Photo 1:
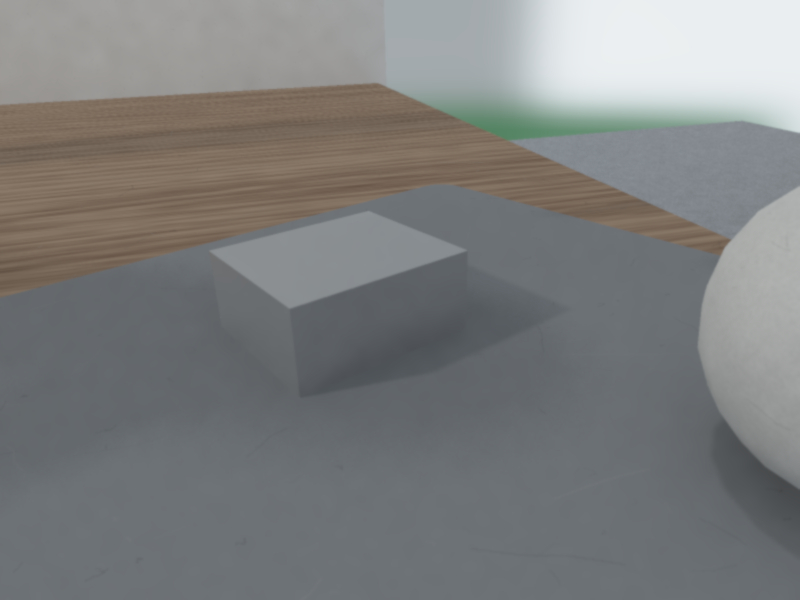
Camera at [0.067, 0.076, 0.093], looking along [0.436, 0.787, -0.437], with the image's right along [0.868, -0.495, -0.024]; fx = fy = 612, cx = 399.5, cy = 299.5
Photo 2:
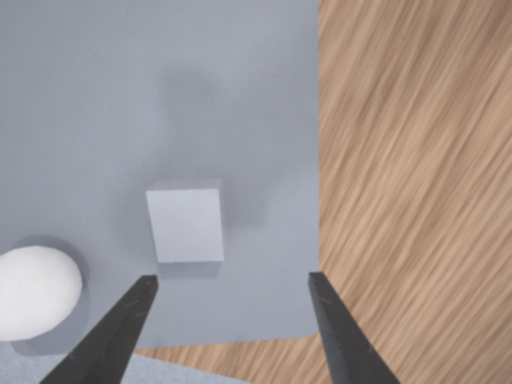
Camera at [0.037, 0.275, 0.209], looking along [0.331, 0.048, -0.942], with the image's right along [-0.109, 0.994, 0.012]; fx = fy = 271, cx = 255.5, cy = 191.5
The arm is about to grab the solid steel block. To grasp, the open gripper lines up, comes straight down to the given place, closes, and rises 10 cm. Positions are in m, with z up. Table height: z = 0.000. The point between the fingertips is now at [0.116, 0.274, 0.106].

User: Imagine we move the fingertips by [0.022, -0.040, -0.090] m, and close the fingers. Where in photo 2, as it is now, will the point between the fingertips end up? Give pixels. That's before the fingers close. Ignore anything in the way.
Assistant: [187, 225]

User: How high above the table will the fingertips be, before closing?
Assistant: 0.015 m

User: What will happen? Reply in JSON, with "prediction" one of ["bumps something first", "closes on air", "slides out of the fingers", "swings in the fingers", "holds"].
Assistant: {"prediction": "holds"}

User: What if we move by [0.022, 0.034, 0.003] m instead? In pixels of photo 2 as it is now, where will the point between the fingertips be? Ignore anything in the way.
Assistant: [300, 327]

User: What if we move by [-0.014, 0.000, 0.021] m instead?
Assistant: [232, 283]

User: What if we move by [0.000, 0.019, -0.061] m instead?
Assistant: [267, 223]

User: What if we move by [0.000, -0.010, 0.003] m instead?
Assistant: [209, 282]

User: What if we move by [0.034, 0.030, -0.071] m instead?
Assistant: [276, 259]

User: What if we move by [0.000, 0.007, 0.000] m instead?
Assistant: [248, 280]

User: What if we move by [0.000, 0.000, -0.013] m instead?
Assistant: [235, 262]

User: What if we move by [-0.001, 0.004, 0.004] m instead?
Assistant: [241, 284]
